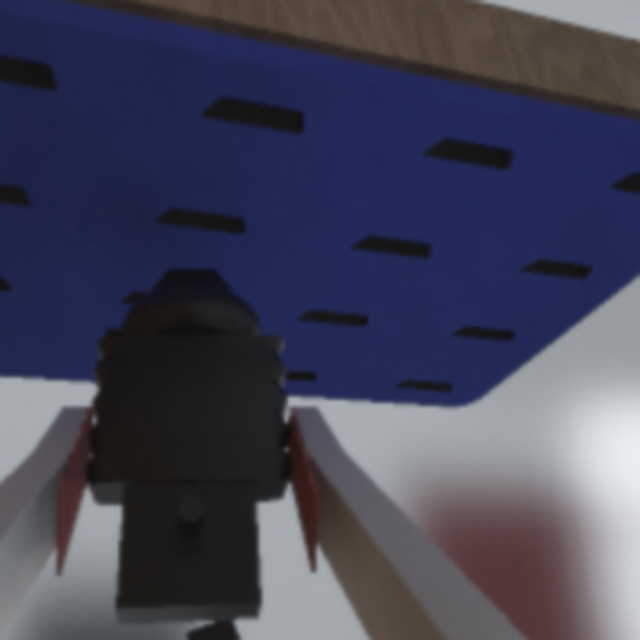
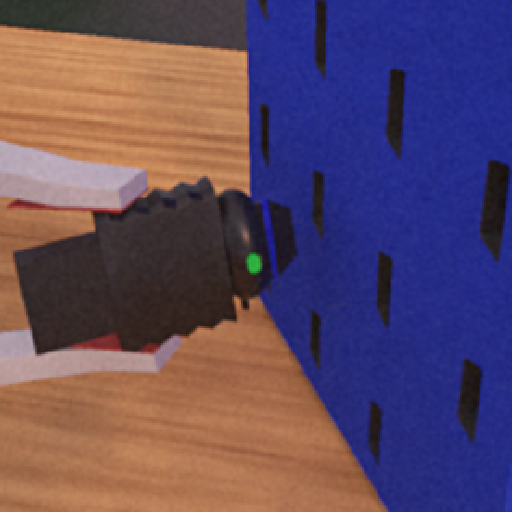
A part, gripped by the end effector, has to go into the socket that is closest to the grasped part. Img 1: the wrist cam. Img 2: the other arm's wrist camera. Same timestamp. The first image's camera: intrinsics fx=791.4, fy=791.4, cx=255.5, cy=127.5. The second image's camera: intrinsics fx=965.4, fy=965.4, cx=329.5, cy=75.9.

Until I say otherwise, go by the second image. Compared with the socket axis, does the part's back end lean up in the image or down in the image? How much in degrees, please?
0.0 degrees

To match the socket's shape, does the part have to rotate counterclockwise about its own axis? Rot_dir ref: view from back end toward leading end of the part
no

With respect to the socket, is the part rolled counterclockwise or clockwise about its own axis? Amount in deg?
15.2 degrees counterclockwise

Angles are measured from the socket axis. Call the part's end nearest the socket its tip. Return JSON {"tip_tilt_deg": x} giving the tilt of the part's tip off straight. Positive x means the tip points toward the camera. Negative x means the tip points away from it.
{"tip_tilt_deg": 4.4}

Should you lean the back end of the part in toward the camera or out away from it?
toward

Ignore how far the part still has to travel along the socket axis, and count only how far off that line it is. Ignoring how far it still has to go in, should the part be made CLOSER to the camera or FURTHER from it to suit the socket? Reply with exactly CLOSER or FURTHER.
FURTHER

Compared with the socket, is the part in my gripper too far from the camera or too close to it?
It's too close to the camera.

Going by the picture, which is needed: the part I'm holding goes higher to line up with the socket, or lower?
higher

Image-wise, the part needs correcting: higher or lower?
Higher
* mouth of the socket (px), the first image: [204, 220]
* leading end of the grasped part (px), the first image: [191, 273]
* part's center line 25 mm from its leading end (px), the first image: [191, 369]
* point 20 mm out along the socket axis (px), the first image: [207, 293]
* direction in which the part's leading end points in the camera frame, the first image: [-0.05, -0.70, 0.71]
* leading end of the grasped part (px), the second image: [291, 229]
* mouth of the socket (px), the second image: [317, 201]
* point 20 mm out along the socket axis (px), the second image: [251, 219]
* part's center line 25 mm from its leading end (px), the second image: [203, 253]
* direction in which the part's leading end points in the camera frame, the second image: [0.92, -0.21, 0.32]
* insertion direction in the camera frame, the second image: [0.90, -0.20, 0.39]
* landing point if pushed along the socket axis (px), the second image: [327, 219]
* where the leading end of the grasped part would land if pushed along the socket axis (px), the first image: [190, 235]

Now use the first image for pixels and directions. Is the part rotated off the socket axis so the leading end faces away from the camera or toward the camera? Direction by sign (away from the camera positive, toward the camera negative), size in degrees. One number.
4.1
